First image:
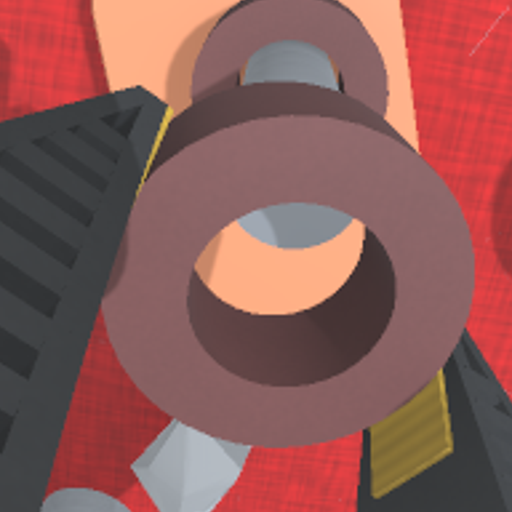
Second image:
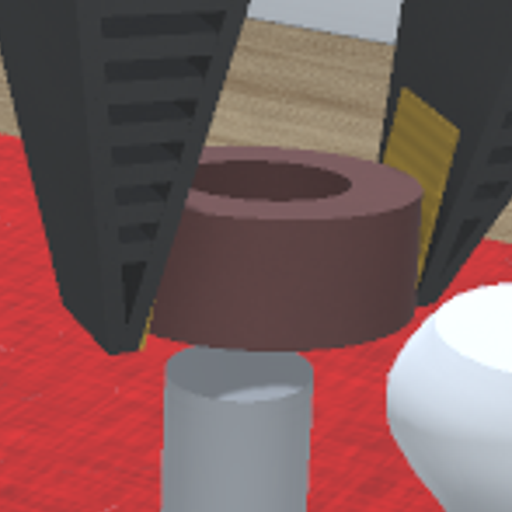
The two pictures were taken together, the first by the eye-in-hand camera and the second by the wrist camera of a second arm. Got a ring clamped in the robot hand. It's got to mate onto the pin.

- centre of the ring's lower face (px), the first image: (277, 238)
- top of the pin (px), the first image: (294, 186)
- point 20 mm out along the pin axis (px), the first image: (298, 255)
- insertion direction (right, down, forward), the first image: [-0.08, -0.29, 0.95]
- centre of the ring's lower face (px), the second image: (258, 304)
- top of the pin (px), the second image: (239, 370)
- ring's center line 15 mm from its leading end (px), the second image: (263, 184)
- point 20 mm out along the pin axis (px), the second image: (246, 219)
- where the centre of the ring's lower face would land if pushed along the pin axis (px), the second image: (254, 380)
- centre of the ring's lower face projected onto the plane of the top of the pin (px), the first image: (277, 205)
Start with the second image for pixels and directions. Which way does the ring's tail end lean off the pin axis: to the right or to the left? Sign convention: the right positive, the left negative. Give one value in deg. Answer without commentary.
0
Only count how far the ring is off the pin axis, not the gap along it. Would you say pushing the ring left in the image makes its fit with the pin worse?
No
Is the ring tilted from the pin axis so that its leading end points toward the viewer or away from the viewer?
toward
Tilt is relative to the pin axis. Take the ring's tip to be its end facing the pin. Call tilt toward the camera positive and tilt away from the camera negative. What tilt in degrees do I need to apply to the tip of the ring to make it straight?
-6°
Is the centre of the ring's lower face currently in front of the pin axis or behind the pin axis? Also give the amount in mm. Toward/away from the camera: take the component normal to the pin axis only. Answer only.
in front, 3 mm
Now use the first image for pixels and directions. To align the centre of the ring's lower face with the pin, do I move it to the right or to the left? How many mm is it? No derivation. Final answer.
right, 2 mm
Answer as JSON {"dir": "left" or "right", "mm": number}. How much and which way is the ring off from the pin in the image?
{"dir": "left", "mm": 2}
